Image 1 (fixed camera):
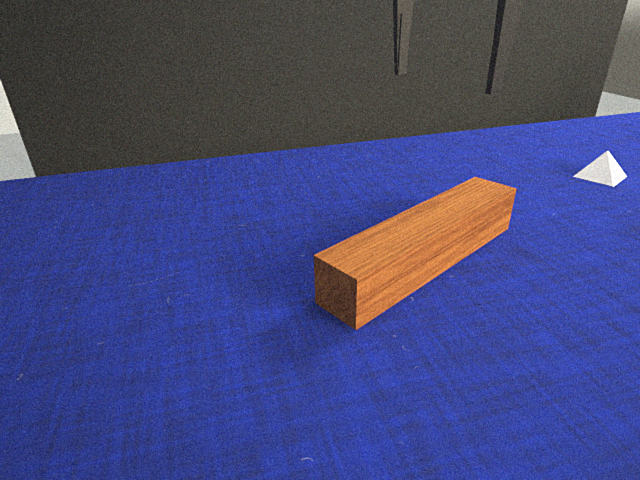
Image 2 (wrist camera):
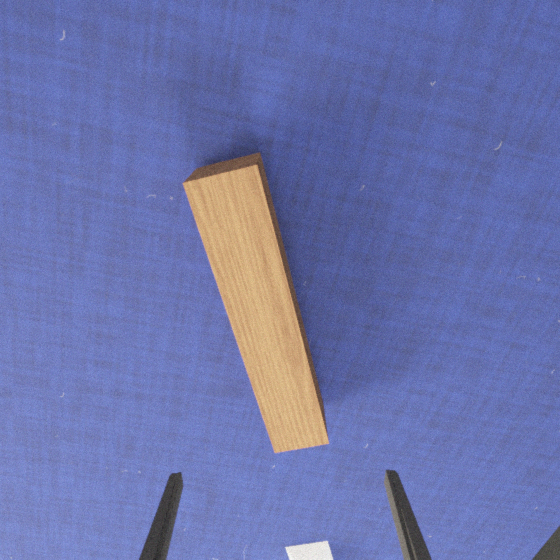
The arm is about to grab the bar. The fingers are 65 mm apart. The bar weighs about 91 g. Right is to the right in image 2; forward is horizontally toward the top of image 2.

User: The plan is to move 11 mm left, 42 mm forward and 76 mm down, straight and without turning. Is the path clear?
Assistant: Yes
